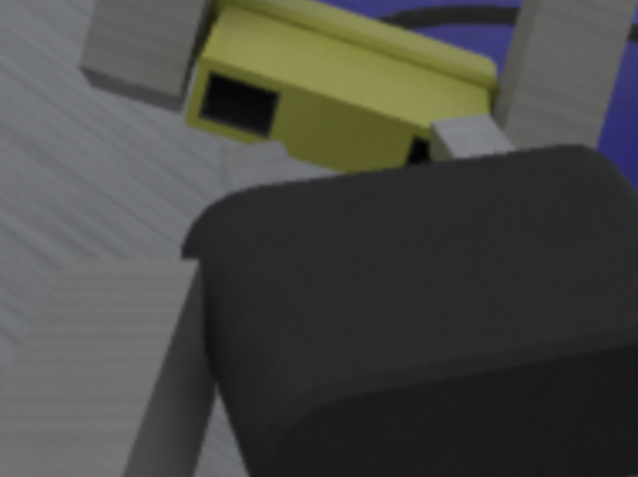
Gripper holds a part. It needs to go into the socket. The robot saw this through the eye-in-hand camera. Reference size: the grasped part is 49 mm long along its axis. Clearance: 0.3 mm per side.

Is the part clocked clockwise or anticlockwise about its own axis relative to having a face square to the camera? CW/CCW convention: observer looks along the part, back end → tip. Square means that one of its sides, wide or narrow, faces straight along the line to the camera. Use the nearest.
clockwise

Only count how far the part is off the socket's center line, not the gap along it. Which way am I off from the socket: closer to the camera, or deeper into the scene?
Closer to the camera.

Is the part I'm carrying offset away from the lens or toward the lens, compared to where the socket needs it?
It's offset toward the lens.

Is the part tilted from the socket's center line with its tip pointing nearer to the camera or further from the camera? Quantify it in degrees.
nearer, 5°

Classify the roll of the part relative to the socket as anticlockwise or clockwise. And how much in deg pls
anticlockwise, 18°

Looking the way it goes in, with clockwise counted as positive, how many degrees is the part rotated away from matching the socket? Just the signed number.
-18

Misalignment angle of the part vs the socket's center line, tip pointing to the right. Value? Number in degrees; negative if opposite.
-19

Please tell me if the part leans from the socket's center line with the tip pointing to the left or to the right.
left

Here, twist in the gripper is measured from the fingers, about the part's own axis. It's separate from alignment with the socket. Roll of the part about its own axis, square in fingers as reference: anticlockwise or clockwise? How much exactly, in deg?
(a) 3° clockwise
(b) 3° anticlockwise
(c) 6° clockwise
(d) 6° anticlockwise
a
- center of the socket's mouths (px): [341, 137]
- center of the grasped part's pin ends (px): [355, 146]
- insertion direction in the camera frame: [-0.04, -0.53, 0.85]
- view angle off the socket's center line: 21°
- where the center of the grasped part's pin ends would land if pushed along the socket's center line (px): [357, 127]
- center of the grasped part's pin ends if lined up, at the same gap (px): [338, 156]
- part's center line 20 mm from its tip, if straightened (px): [346, 226]
